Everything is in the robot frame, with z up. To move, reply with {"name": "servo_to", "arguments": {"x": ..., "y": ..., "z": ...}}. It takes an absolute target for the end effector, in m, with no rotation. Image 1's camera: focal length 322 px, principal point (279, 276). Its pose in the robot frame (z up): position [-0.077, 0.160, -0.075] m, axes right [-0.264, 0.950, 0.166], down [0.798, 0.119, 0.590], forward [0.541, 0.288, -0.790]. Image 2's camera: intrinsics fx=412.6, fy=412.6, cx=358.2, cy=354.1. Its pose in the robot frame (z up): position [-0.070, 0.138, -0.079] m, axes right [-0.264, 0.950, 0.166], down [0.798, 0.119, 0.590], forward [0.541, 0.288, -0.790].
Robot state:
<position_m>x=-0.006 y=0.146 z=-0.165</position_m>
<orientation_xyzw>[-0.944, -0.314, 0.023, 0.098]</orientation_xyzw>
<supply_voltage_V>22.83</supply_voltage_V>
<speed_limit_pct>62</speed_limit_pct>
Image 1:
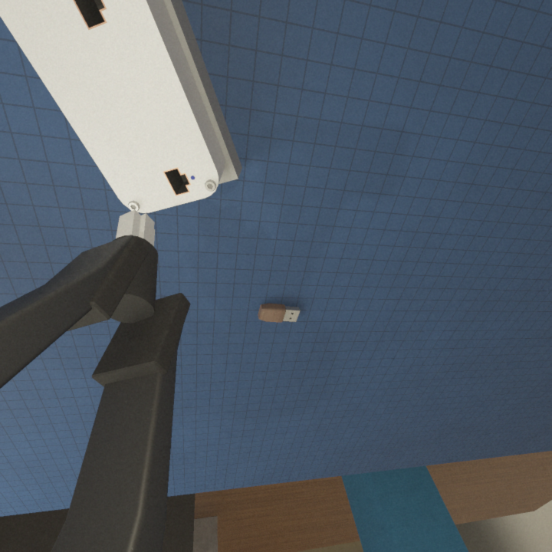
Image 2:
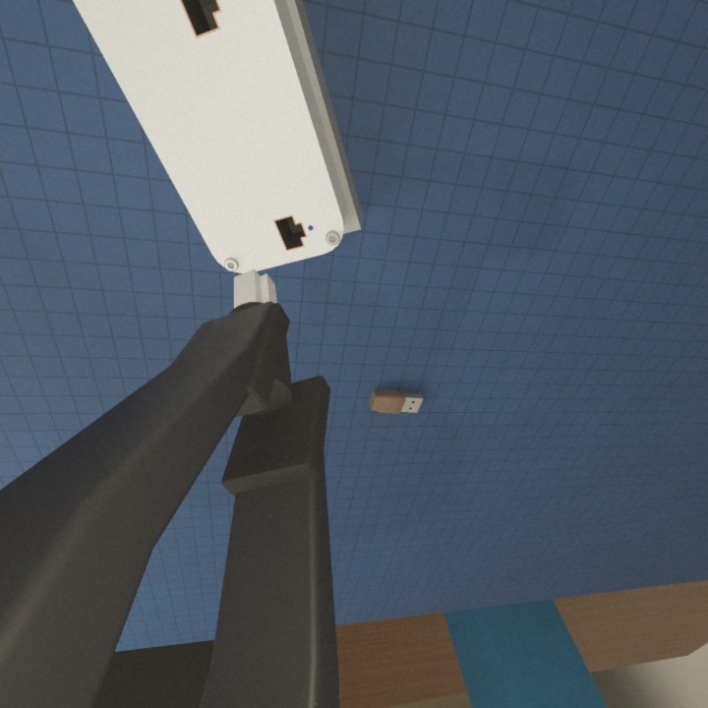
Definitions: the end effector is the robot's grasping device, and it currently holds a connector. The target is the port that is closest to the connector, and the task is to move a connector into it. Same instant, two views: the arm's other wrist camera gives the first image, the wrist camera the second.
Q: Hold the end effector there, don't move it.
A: {"name": "servo_to", "arguments": {"x": -0.006, "y": 0.146, "z": -0.165}}
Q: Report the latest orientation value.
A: [-0.944, -0.314, 0.023, 0.098]
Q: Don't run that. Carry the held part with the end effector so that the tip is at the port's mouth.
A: {"name": "servo_to", "arguments": {"x": -0.011, "y": 0.157, "z": -0.202}}
